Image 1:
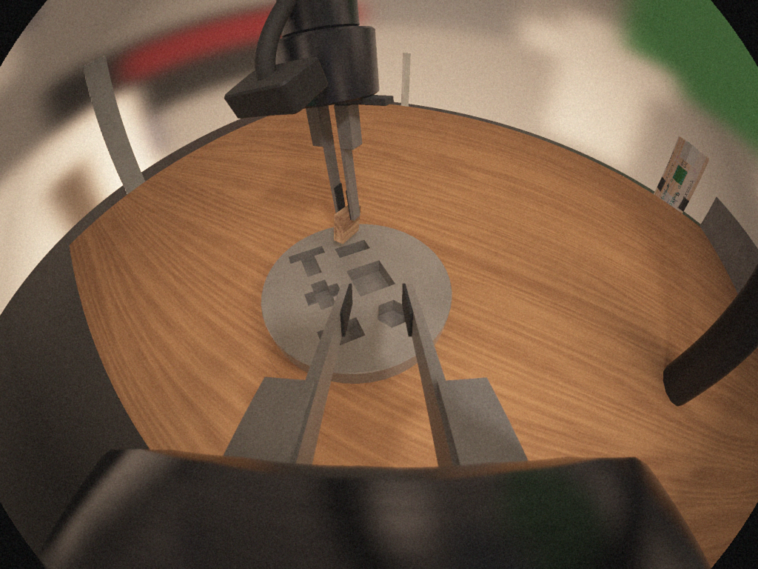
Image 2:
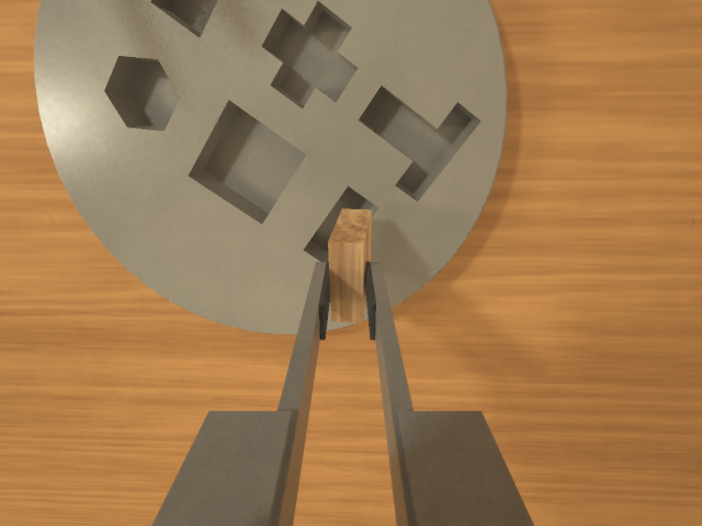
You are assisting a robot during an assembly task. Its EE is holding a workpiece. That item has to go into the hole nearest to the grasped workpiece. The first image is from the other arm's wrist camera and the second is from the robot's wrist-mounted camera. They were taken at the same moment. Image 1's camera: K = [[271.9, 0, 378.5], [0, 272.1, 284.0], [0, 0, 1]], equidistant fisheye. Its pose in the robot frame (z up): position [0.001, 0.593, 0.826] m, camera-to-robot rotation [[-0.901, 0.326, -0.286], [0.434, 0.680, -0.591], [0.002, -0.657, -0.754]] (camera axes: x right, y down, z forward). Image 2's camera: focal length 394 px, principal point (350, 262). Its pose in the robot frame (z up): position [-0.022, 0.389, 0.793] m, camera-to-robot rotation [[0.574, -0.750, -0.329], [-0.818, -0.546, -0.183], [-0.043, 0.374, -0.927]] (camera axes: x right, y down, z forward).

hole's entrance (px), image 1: (352, 248)
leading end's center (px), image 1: (346, 235)
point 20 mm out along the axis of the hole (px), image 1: (351, 235)
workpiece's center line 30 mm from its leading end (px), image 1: (347, 212)
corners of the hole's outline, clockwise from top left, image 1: (334, 248), (364, 239), (370, 248), (339, 258)
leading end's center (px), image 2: (356, 245)
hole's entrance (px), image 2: (340, 229)
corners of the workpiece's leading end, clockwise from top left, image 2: (342, 208), (371, 209), (370, 278), (343, 277)
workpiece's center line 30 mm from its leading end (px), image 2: (347, 280)
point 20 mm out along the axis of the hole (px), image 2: (336, 243)
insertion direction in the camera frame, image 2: [0.04, -0.37, 0.93]
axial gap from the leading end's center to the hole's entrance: 15.3 mm
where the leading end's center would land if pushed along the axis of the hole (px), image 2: (357, 234)
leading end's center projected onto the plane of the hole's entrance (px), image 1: (347, 245)
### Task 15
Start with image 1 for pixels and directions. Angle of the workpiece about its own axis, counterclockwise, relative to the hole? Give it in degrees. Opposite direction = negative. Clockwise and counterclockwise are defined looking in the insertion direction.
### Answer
+35
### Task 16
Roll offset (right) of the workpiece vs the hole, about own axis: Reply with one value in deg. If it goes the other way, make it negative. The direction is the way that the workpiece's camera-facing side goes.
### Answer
+35
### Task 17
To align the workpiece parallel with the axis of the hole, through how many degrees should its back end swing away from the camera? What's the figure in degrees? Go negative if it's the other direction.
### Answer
-2
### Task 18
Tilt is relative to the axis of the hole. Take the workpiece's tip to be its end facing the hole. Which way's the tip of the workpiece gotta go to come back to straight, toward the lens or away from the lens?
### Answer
Away
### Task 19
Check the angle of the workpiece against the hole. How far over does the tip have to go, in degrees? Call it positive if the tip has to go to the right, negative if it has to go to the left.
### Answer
+7°
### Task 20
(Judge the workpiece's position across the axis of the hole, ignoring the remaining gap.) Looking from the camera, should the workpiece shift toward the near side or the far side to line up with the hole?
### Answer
Near side
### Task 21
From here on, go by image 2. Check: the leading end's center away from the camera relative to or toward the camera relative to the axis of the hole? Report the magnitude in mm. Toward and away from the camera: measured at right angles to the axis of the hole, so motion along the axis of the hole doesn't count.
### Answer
away, 0.9 mm
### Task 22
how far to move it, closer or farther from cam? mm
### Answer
closer, 0.9 mm
